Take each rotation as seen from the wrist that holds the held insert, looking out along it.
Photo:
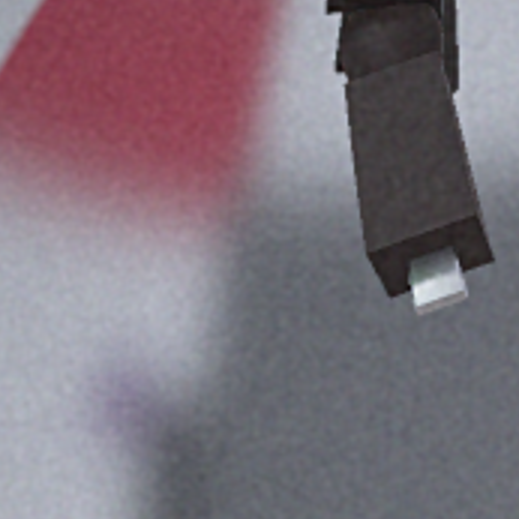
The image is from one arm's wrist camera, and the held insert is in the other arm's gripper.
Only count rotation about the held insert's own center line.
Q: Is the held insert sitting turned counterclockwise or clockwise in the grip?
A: clockwise

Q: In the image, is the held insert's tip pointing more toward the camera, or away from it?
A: toward
